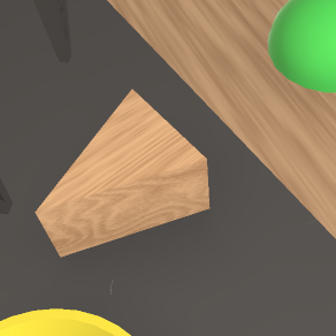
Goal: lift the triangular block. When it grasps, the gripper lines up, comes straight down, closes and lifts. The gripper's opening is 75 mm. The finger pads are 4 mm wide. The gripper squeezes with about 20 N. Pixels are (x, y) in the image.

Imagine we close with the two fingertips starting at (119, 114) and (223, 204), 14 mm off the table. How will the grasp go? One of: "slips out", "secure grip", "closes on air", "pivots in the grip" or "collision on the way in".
secure grip
